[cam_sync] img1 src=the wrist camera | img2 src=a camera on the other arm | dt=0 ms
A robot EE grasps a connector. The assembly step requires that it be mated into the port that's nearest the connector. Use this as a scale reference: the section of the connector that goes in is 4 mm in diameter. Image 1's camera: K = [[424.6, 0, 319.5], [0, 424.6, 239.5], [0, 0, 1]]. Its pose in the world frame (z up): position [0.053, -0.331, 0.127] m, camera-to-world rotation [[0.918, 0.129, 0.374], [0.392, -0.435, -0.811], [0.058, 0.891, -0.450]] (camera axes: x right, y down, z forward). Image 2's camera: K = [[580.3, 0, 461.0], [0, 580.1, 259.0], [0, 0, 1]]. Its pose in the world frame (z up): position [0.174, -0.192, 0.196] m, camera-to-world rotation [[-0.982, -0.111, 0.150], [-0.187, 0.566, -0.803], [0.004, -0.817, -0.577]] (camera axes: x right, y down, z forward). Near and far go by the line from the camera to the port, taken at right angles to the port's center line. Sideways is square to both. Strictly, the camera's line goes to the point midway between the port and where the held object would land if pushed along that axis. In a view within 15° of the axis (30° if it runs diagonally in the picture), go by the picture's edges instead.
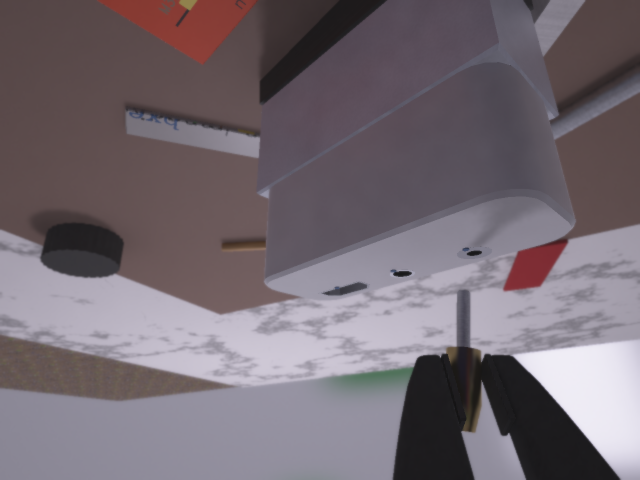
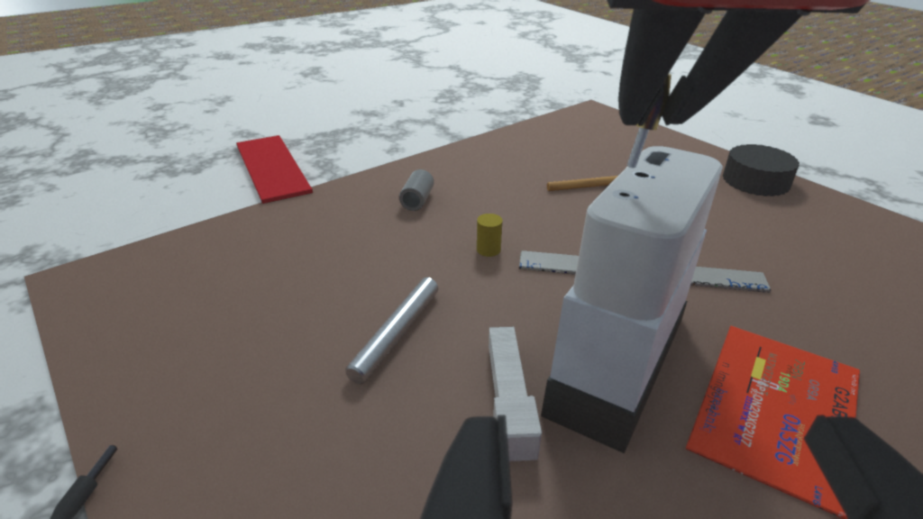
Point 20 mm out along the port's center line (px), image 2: (633, 150)
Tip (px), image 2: (631, 167)
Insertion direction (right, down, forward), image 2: [-0.05, 0.86, 0.51]
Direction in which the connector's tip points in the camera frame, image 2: [-0.18, 0.86, 0.48]
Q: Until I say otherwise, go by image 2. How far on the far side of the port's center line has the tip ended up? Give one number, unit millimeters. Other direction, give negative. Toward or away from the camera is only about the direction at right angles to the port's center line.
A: +5.7
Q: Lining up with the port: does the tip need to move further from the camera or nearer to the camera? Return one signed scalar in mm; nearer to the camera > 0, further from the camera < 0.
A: +5.7
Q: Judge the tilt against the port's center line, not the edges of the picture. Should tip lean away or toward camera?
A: away
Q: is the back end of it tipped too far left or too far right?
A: right
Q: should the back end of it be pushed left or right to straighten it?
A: left
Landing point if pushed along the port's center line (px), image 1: (459, 258)
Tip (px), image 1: (463, 290)
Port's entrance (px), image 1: (474, 253)
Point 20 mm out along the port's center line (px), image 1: (484, 317)
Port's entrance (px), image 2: (624, 194)
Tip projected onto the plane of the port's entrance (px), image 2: (626, 189)
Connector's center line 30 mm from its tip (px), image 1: (463, 393)
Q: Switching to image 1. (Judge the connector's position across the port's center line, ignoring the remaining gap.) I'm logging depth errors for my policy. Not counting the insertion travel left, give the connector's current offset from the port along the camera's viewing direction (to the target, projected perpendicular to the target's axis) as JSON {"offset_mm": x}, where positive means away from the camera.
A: {"offset_mm": 3.3}
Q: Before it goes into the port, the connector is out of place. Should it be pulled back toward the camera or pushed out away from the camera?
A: Pulled back
